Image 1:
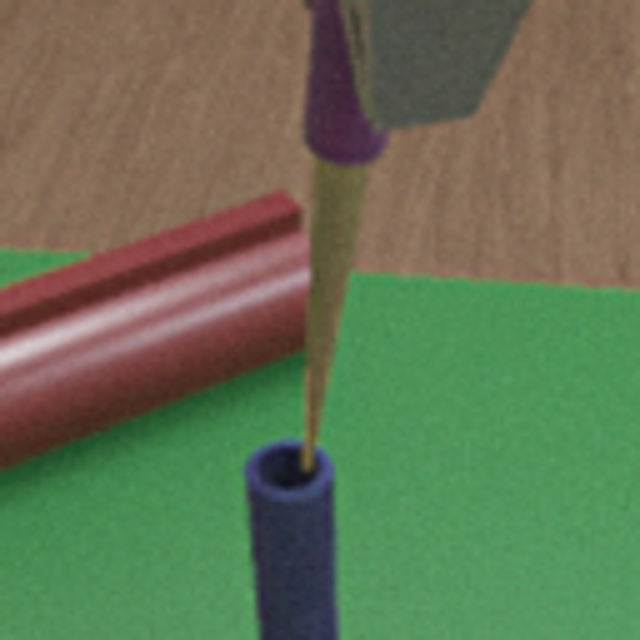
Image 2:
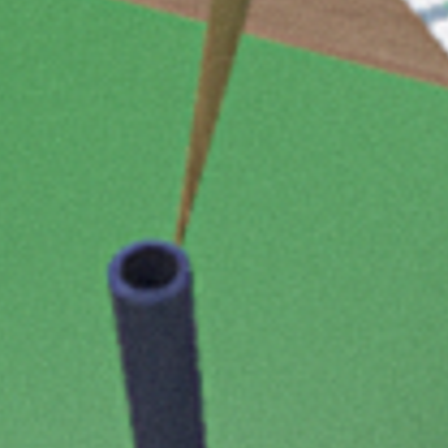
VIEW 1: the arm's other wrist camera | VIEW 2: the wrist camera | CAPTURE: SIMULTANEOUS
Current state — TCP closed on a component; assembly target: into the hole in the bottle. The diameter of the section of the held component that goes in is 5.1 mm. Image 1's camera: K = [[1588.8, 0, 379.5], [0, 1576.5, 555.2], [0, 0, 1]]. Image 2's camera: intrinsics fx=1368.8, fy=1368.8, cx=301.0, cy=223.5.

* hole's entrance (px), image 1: x=289, y=467
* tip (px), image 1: x=307, y=465
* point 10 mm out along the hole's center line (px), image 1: x=285, y=399
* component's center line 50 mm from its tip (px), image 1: x=348, y=110
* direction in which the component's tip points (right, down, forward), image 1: [-0.10, 0.54, 0.84]
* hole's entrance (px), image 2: x=149, y=268
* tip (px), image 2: x=178, y=242
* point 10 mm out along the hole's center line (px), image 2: x=142, y=209
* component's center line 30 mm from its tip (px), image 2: x=222, y=37
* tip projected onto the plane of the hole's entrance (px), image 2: x=180, y=260
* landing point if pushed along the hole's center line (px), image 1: x=308, y=486

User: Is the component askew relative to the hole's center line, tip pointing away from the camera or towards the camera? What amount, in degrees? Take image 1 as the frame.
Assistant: away, 11 degrees

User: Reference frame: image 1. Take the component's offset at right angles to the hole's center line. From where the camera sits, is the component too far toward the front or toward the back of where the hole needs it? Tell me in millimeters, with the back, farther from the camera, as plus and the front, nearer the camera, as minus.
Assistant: -3.2 mm

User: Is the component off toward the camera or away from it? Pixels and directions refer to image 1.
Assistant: toward

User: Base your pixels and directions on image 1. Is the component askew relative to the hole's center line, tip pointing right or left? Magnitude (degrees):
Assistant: left, 5 degrees

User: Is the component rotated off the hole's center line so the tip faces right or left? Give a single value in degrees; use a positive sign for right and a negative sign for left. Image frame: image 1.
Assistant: -5
